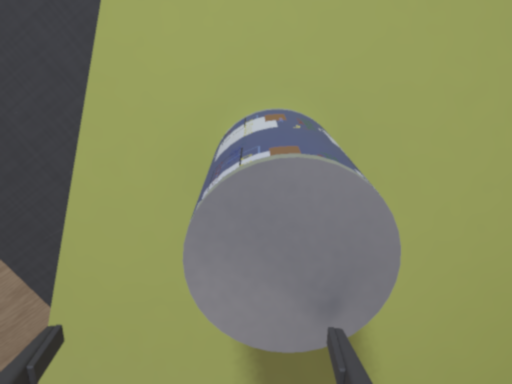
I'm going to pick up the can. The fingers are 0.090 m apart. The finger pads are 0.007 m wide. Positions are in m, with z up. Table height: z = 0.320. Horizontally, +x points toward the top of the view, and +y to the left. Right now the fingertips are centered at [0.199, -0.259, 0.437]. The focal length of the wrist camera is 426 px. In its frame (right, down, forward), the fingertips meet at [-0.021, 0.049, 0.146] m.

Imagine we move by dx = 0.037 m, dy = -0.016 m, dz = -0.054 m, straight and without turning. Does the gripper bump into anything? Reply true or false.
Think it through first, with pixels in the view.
Path of the gripper's tip: [195, 333] to [245, 182]
Height above the table: 0.117 m to 0.062 m
After 0.009 m, a finger hits the can at [331, 318].
Answer: true

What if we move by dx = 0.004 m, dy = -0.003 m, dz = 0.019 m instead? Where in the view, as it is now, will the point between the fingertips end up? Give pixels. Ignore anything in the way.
[196, 363]

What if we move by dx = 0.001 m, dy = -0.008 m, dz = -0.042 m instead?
[226, 270]

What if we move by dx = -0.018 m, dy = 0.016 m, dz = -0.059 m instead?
[180, 287]

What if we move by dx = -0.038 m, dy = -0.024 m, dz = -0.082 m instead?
[261, 296]
